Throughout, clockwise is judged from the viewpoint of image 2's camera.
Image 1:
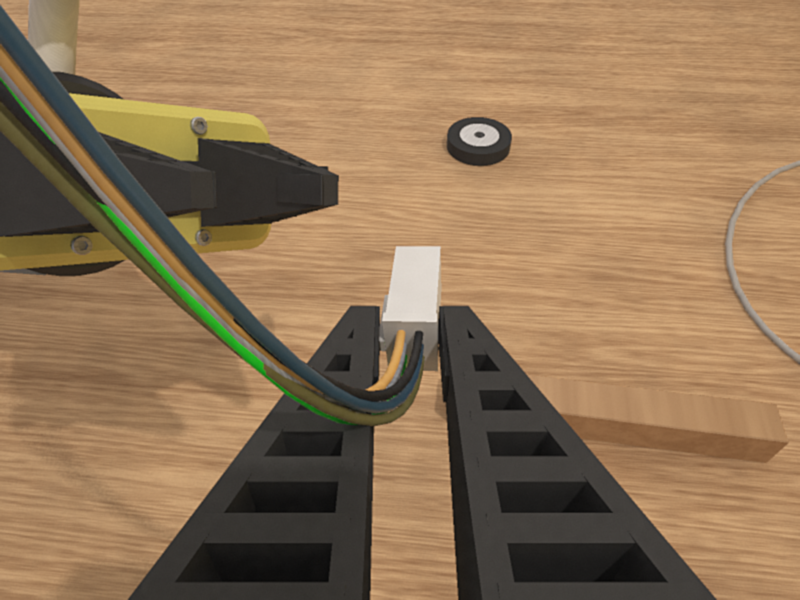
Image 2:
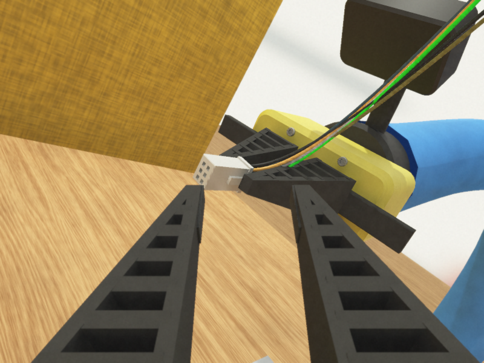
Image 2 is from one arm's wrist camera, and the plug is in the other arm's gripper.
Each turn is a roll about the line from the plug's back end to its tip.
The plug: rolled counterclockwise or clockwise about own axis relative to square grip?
Clockwise
